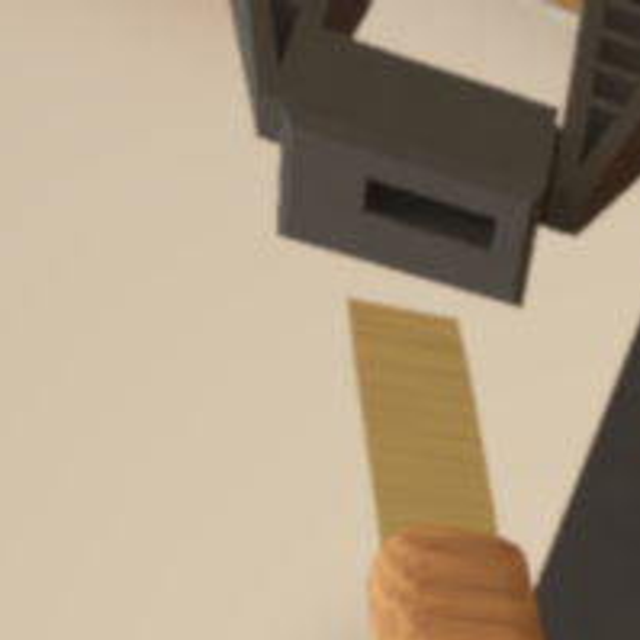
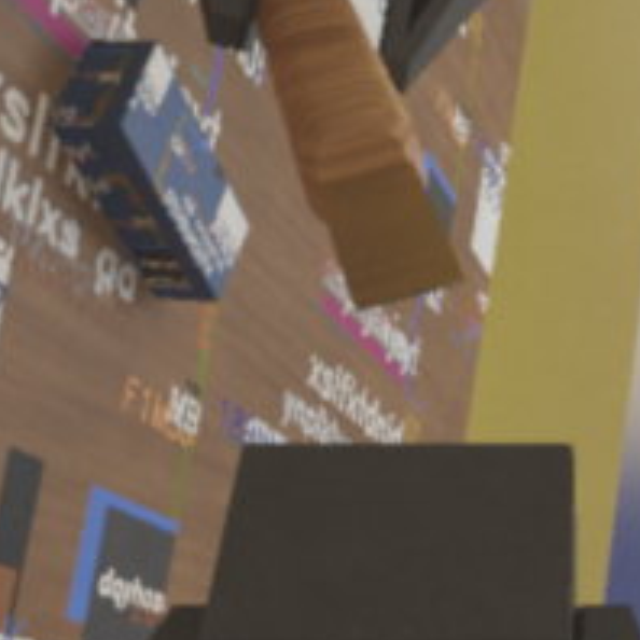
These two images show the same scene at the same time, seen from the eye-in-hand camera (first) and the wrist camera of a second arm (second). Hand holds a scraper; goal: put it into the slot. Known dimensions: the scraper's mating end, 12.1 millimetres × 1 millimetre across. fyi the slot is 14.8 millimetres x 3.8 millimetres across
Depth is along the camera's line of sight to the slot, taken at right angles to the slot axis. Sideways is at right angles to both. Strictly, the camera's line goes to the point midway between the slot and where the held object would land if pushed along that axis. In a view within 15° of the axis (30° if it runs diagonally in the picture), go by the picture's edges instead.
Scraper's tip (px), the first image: (403, 310)
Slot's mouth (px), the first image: (431, 215)
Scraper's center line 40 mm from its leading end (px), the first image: (455, 634)
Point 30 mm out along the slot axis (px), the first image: (392, 356)
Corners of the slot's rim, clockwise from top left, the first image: (367, 179), (497, 219), (492, 250), (364, 211)
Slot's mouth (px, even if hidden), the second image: (389, 479)
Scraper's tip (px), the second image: (410, 295)
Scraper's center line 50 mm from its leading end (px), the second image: (343, 121)
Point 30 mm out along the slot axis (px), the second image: (417, 268)
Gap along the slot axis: 24 mm
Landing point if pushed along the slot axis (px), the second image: (387, 467)
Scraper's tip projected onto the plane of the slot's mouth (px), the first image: (432, 201)
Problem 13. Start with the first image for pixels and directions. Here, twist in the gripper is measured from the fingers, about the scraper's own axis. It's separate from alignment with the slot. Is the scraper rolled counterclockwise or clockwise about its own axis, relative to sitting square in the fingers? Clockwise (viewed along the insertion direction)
Clockwise
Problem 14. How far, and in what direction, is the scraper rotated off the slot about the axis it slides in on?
7 degrees clockwise
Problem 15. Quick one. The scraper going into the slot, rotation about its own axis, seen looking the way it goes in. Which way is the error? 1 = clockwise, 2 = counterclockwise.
1
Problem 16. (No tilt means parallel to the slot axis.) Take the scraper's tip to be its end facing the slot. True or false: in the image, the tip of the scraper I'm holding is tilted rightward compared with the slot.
False
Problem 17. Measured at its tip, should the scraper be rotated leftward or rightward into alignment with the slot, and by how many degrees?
Rightward, 18°
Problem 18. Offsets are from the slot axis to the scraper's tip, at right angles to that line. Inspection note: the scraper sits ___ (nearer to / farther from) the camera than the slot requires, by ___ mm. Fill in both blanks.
Nearer to, 2 mm
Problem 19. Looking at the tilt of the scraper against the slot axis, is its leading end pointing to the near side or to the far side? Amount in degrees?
Near side, 11°
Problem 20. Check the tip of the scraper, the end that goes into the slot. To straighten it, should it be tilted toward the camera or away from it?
Away from it
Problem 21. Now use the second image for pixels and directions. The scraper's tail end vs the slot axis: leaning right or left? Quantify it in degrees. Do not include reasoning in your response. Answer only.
Left, 13°
